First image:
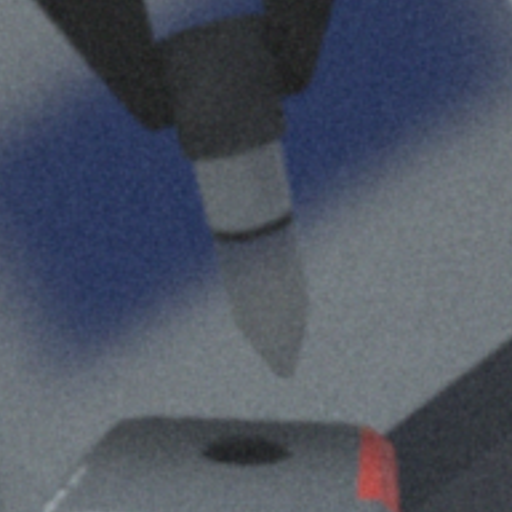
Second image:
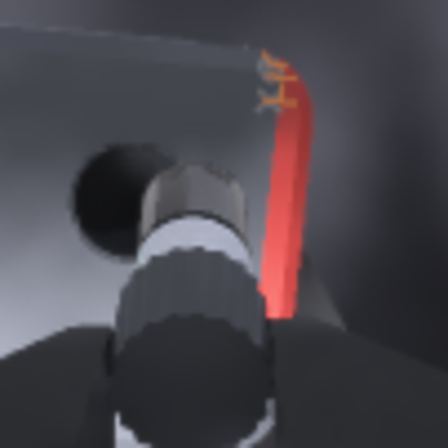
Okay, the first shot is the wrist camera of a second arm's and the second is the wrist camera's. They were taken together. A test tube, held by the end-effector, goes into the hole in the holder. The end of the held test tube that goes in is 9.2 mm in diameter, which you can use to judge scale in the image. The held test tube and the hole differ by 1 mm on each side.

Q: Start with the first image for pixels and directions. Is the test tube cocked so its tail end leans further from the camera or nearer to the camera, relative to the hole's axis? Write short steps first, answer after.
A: If it were straight, the test tube would be seen about 77° from end-on
It's seen about 62° from end-on
Its tail end leans 77 - 62 = 15° nearer to the camera, so its tip points further from the camera
Answer: Nearer

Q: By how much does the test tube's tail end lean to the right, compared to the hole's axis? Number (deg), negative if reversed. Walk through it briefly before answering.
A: Tip at (285, 374)
30 mm back along its center line: (230, 123)
If it were straight, that would be at (289, 108)
The difference has a component of 58.7 px to the left
At about 9.27 px/mm, that's 58.7 / 9.27 = 6.3 mm
Its tail end leans asin(6.3 / 30) = 12° that way, so its tip points to the right
Answer: -12

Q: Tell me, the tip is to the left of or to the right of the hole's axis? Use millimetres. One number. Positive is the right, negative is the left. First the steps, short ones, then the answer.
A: Tip at (285, 374), hole at (247, 450)
Gap along the axis ≈ 8.7 mm
Pushed straight in, it lands at (284, 442)
Its miss has a component of 36.7 px to the right
Scale that way ≈ 7.97 px/mm
Offset = 36.7 / 7.97 = 4.6 mm
Answer: +4.6

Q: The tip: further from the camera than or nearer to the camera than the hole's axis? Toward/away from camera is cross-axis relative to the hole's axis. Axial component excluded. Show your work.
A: The first image: tip at (285, 374), hole at (247, 450)
The second image: tip at (195, 176), hole at (131, 201)
Let g be the gap along the axis, d the offset away from the first image's camera, and s the offset to the right in the first image
s ≈ 4.6 mm
In the first image it looks 9.3 mm out along the axis: 0.95 g + 0.31 d - 0.01 s = 9.3
In the second image it looks -5.5 mm across the axis (down is positive): -0.76 d - 0.65 s = -5.5
Solving: g = 8.8 mm, d = 3.3 mm
Answer: Further

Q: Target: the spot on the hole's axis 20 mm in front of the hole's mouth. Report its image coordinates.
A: (247, 284)

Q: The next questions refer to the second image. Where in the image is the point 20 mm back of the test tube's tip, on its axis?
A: (193, 269)

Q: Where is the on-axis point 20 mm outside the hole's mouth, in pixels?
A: (170, 232)

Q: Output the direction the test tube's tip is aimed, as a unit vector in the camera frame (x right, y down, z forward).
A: [0.02, -0.42, 0.91]

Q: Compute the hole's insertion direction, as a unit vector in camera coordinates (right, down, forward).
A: [-0.19, -0.17, 0.97]

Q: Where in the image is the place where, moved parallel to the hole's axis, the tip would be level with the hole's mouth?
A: (176, 166)
